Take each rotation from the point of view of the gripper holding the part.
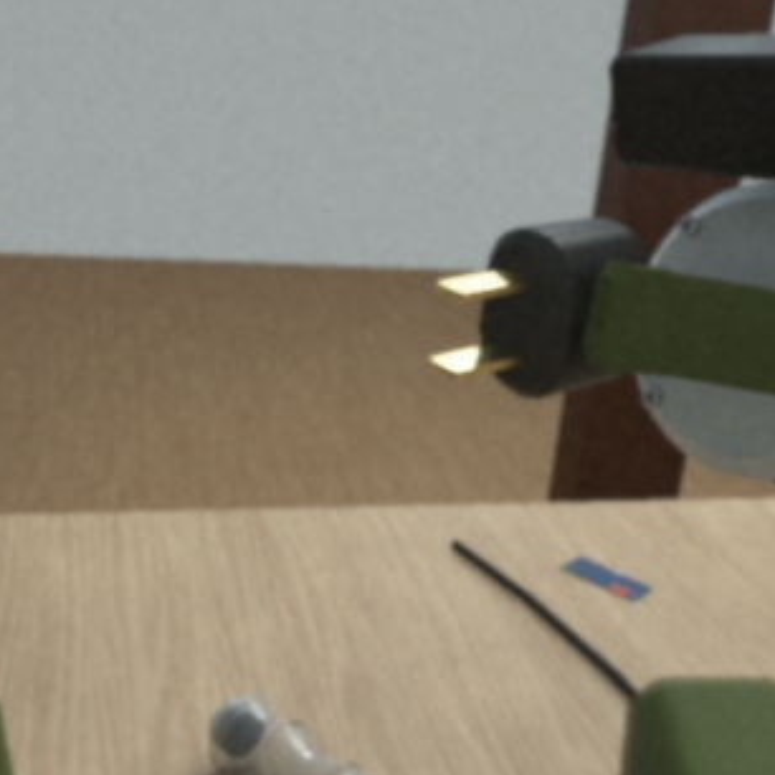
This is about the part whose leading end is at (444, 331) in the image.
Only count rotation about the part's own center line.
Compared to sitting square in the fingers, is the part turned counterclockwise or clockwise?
counterclockwise
